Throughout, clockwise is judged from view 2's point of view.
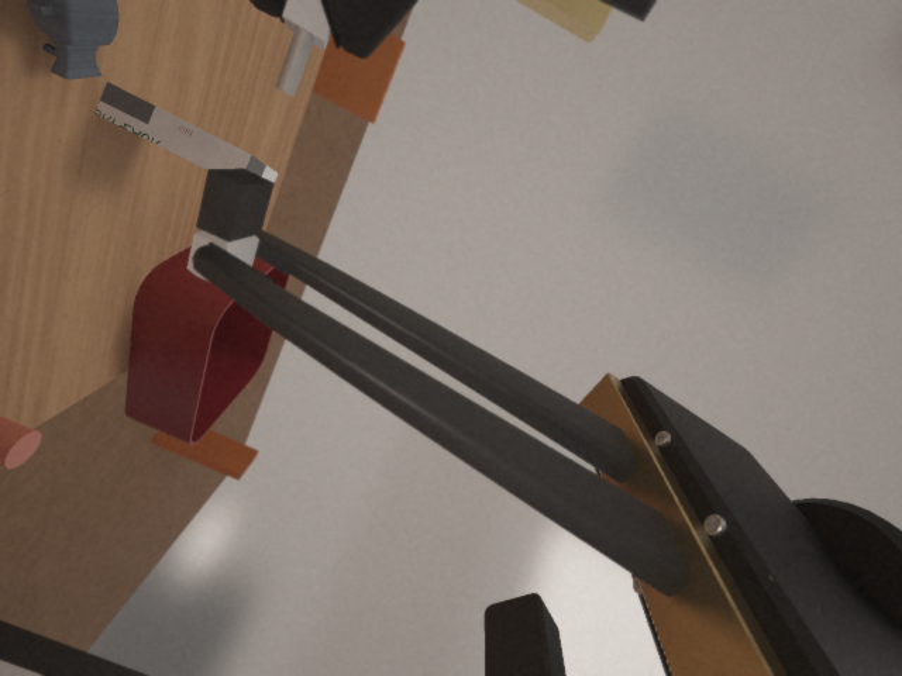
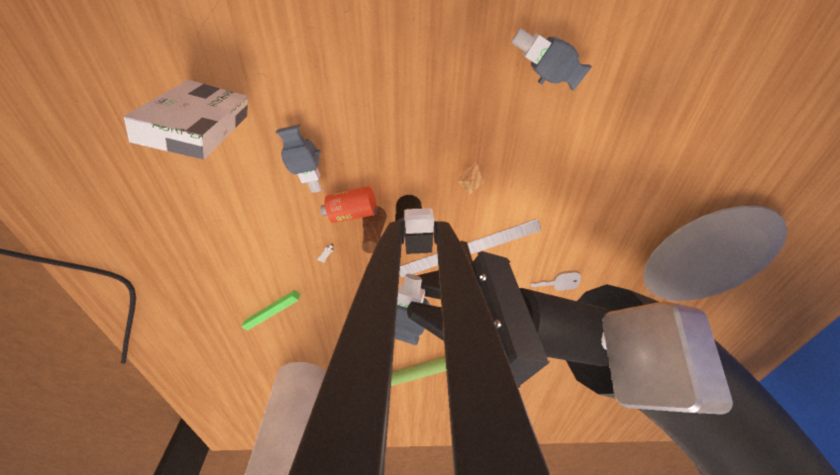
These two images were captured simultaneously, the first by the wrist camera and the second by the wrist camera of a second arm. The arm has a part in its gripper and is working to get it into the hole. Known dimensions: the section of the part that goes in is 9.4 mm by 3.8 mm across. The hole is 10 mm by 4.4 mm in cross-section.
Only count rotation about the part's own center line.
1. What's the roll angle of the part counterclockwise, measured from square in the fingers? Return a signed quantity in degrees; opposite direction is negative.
-22
